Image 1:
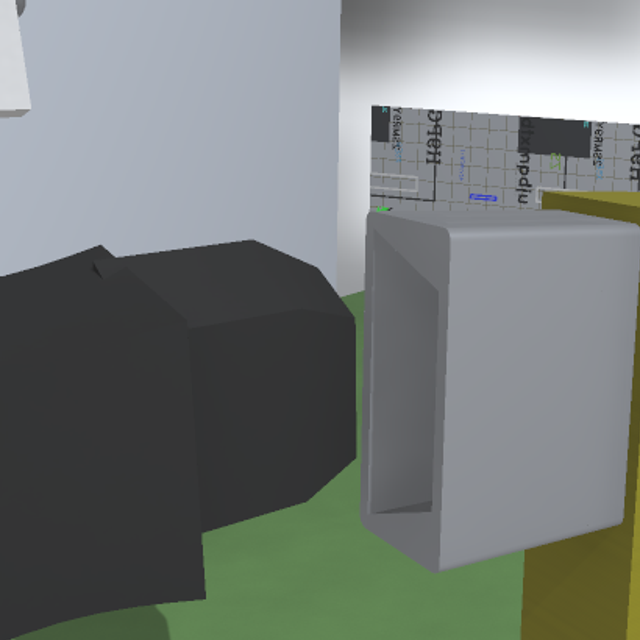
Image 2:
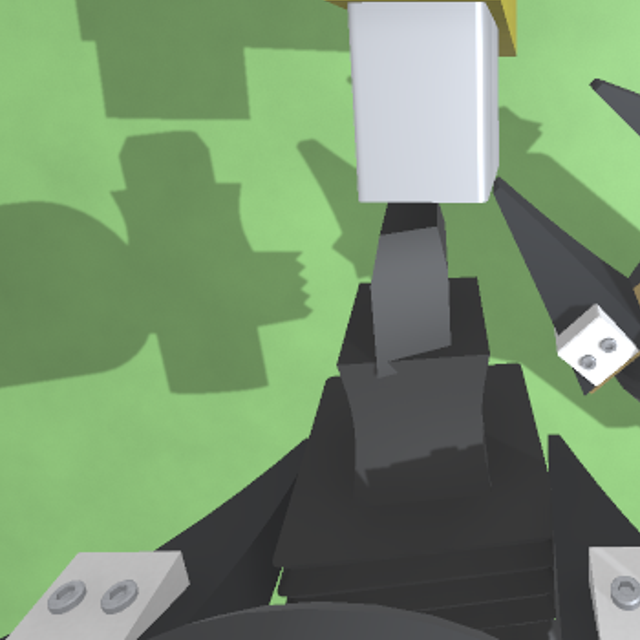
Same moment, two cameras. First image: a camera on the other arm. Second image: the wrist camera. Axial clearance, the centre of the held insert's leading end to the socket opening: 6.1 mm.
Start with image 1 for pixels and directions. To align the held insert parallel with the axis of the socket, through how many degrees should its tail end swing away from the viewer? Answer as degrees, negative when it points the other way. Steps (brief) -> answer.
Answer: Tip at [337, 375]
30 mm back along its center line: [92, 430]
If it were straight, that would be at [90, 404]
The difference has a component of 2.6 px away from the viewer
At about 2.48 px/mm, that's 2.6 / 2.48 = 1.0 mm
Its tail end leans asin(1.0 / 30) = 2° that way, so its tip points toward the viewer
Final answer: -2
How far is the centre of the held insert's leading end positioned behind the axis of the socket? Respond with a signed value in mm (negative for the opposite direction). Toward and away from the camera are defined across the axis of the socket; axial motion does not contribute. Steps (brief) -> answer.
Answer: Image 1: tip at [337, 375], socket at [401, 388]
Image 2: tip at [411, 210], socket at [441, 179]
Let g be the gap along the axis, d the offset away from image 1's camera, and s the offset downward in image 1
s ≈ -2.8 mm
In image 1 it looks 7.9 mm out along the axis: 0.88 g + 0.48 d + 0.01 s = 7.9
In image 2 it looks -6.1 mm across the axis (right is positive): -0.91 d + 0.42 s = -6.1
Solving: g = 6.1 mm, d = 5.4 mm
Final answer: 5.4
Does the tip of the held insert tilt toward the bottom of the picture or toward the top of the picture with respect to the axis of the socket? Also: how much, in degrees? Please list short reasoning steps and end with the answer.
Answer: Tip at [337, 375]
30 mm back along its center line: [92, 430]
If it were straight, that would be at [90, 404]
The difference has a component of 26.6 px toward the bottom of the picture
At about 8.78 px/mm, that's 26.6 / 8.78 = 3.0 mm
Its tail end leans asin(3.0 / 30) = 6° that way, so its tip points toward the top of the picture
Final answer: Up, 6 degrees
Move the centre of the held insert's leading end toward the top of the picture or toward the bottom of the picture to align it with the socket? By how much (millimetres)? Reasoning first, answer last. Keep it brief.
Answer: Tip at [337, 375], socket at [401, 388]
Gap along the axis ≈ 6.1 mm
Pushed straight in, it lands at [379, 370]
Its miss has a component of 21.0 px toward the top of the picture
Scale that way ≈ 7.46 px/mm
Offset = 21.0 / 7.46 = 2.8 mm
Final answer: Down, 2.8 mm
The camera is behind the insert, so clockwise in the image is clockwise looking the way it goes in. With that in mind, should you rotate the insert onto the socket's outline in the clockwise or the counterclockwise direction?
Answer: Rotate it in the counterclockwise direction.
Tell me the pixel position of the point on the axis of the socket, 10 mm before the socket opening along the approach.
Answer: [330, 398]
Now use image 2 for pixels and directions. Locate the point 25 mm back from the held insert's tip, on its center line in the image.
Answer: [417, 320]
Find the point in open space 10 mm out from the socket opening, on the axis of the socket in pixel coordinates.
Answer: [442, 228]
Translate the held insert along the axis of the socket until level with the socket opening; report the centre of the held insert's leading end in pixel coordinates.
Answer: [410, 180]
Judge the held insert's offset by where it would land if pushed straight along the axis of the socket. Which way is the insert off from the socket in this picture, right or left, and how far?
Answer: Left, 6.1 mm
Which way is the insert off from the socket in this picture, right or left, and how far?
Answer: Left, 6.1 mm
